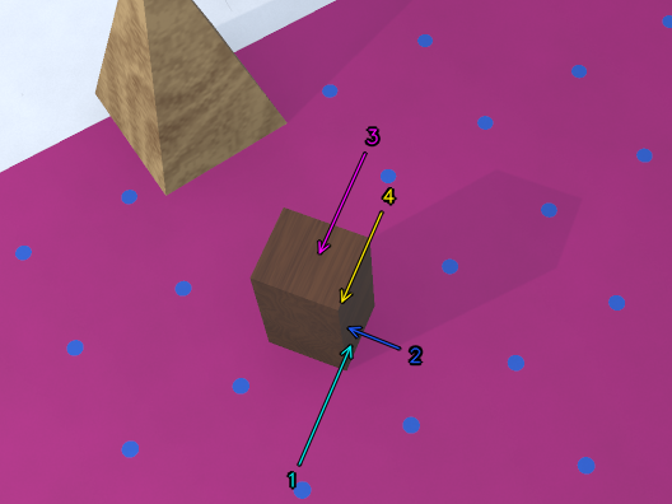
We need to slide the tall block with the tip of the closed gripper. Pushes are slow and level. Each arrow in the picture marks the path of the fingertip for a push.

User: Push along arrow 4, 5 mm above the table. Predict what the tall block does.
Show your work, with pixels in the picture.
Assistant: The push goes from (381, 212) to (342, 301).
In the picture, it goes mostly down.
The center of mass is at (316, 292). Projected to the push's height, it's at (321, 319).
The push's line passes right of the center of mass.
Pushing down, right of the center of mass, turns it clockwise.
Answer: It slides, and turns clockwise by about 25° (seen from above).
